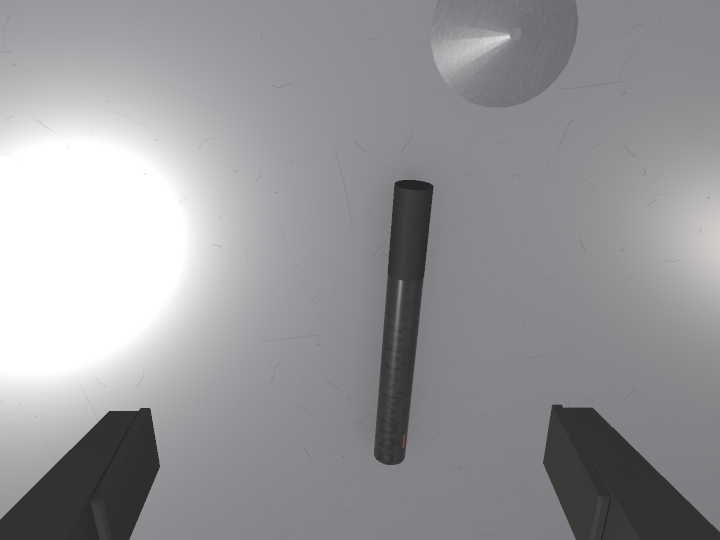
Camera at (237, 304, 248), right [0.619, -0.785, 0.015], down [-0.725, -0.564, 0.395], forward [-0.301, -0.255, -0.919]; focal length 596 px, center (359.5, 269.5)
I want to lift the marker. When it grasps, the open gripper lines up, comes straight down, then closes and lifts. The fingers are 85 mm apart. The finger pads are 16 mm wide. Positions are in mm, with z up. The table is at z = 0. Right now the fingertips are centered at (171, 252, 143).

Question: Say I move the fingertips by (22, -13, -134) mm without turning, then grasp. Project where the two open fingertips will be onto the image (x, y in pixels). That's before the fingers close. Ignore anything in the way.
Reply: (306, 209) and (508, 208)

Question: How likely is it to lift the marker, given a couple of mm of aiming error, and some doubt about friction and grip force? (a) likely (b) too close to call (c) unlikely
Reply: b

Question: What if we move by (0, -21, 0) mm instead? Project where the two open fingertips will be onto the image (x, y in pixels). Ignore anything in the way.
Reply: (237, 482) and (611, 479)

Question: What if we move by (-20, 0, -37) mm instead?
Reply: (158, 397) and (456, 394)

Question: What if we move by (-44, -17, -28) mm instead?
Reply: (157, 501) and (450, 498)

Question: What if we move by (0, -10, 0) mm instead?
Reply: (193, 458) and (576, 454)

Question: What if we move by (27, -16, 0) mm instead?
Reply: (290, 391) and (693, 388)

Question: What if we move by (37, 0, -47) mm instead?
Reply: (277, 237) and (590, 236)
